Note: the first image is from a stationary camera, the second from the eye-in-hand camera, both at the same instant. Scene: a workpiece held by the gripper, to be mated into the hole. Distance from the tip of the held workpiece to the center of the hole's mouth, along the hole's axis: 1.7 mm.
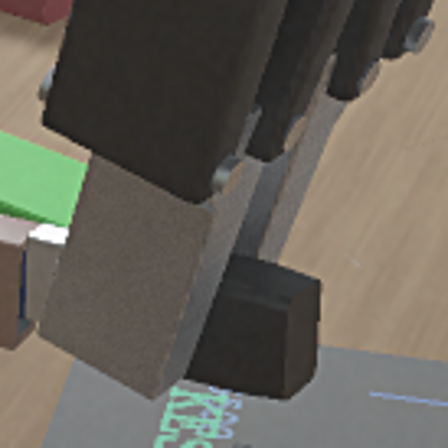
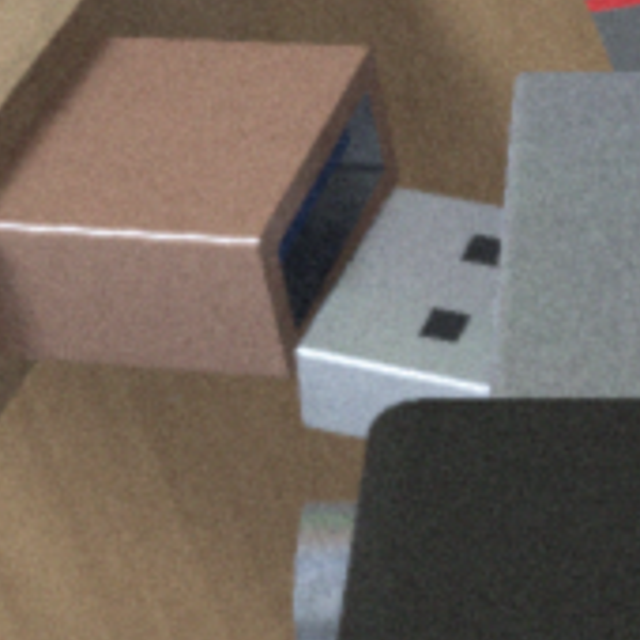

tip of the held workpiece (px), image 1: (33, 271)
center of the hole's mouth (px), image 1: (27, 287)
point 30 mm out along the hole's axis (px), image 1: (254, 342)
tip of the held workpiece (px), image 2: (348, 302)
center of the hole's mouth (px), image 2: (333, 207)
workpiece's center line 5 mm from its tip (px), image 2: (452, 323)
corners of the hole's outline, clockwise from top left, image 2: (367, 87), (384, 170), (296, 334), (275, 248)
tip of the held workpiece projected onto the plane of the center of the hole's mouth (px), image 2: (314, 300)
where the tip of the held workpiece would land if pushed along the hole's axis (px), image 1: (21, 268)

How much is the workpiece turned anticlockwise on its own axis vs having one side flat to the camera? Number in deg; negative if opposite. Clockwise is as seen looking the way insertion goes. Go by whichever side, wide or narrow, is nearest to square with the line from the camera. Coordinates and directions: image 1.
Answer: 28.8

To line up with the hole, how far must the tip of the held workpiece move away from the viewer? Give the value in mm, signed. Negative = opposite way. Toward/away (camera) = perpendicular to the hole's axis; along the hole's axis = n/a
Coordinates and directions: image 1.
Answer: 3.9

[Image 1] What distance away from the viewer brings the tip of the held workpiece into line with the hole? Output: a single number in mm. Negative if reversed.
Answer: 3.9

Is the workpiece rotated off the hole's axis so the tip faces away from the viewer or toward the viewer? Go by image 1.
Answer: away

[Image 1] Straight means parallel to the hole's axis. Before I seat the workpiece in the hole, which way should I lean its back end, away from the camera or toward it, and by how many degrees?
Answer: Away from the camera, by 7.4 degrees.

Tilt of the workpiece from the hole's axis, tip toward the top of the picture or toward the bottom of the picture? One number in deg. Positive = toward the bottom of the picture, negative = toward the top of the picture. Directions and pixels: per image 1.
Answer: -0.9

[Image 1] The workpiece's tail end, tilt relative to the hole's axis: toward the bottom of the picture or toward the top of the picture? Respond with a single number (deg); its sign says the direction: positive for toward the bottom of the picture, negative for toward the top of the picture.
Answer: 0.9

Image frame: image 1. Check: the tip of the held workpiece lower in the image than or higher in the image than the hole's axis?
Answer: higher

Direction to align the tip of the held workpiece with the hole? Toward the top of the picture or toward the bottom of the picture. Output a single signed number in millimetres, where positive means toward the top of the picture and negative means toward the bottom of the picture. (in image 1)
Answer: -2.2

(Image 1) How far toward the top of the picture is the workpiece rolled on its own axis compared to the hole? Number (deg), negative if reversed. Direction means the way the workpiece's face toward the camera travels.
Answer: 0.0
